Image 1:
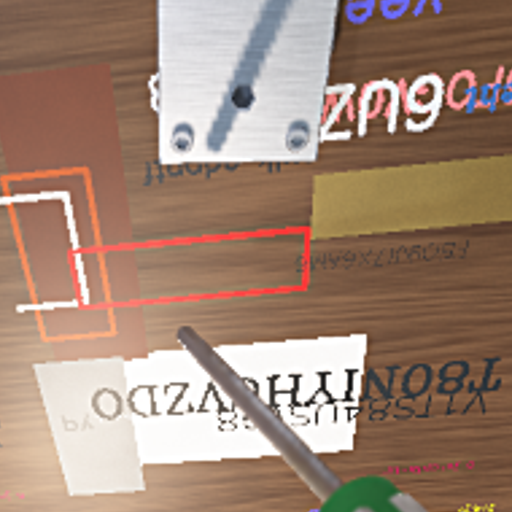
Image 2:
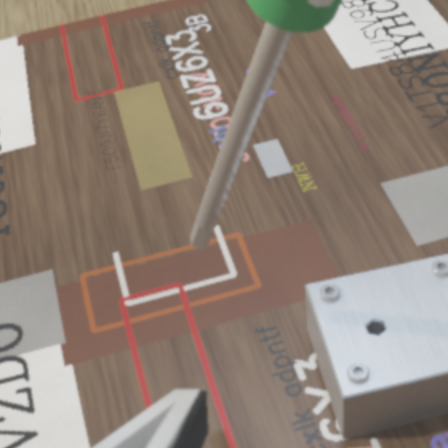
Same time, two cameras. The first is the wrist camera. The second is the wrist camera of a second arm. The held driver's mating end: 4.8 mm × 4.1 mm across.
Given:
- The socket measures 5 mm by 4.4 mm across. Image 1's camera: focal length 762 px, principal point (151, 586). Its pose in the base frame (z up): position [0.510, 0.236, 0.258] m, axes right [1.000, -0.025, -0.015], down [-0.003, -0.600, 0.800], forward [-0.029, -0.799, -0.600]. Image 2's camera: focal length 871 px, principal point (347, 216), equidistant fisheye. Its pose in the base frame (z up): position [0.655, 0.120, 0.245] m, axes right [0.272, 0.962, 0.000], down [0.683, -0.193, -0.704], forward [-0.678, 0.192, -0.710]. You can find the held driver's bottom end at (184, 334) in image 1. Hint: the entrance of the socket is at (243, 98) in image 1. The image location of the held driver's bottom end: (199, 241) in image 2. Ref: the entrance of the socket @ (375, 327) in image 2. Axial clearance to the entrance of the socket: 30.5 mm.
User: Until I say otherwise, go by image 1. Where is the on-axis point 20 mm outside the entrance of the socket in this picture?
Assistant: (248, 138)

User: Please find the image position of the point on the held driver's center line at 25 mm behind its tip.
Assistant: (222, 373)

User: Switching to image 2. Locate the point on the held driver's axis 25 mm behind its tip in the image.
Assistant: (218, 187)

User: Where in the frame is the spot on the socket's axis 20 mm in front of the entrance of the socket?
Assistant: (377, 276)

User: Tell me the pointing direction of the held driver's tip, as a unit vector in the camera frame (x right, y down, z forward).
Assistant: [-0.31, 0.48, 0.82]

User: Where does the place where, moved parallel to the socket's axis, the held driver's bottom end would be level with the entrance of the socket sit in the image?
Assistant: (213, 321)

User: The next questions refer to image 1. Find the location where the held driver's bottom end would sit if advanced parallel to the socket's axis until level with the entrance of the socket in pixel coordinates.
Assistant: (183, 265)

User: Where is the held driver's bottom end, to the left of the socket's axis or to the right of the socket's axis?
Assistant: Left

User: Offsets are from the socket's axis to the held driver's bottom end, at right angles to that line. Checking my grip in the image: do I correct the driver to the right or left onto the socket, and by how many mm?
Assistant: Right, 17.1 mm

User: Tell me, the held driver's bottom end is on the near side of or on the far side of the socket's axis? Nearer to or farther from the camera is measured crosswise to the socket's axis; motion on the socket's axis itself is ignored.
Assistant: Far side

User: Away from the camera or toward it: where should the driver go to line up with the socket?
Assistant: Toward it

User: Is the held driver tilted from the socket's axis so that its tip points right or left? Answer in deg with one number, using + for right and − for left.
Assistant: -20

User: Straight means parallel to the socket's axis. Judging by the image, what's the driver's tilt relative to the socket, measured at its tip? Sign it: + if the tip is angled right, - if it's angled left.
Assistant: -20°

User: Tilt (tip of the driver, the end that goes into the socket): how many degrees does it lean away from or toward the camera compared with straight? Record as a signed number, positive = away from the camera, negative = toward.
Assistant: 12°

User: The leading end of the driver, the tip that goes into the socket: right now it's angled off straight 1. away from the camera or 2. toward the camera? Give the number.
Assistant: 1

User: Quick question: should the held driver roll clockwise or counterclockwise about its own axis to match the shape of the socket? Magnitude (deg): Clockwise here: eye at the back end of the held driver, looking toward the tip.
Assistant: 1° clockwise

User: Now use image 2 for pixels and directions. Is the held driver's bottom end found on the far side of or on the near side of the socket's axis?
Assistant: Far side

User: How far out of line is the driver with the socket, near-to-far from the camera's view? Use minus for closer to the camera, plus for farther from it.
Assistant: +5.9 mm
